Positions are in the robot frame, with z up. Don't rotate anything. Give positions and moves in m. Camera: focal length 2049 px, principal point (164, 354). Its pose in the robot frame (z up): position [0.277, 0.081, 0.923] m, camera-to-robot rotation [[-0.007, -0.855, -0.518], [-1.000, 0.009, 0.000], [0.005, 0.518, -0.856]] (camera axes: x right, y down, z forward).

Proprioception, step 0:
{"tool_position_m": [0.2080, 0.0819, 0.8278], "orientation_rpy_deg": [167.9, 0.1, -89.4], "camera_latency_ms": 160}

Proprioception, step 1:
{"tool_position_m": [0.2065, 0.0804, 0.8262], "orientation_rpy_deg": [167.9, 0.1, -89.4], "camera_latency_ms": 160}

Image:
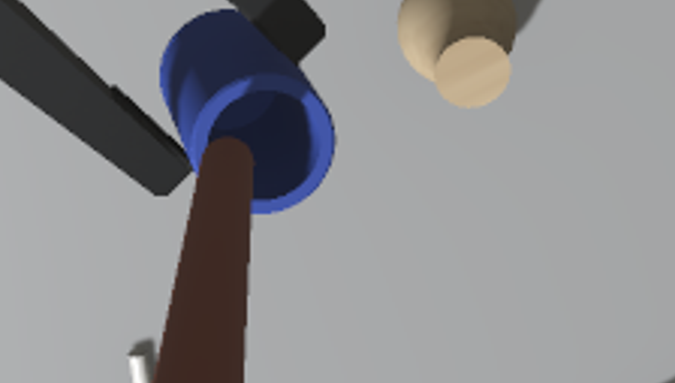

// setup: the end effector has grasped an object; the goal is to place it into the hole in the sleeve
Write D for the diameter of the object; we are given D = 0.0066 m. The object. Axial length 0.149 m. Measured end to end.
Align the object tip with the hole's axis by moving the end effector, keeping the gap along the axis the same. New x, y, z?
[0.2080, 0.0756, 0.8254]
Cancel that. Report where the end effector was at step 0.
[0.2080, 0.0819, 0.8278]
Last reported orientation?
[167.9, 0.1, -89.4]
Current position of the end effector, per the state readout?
[0.2065, 0.0804, 0.8262]
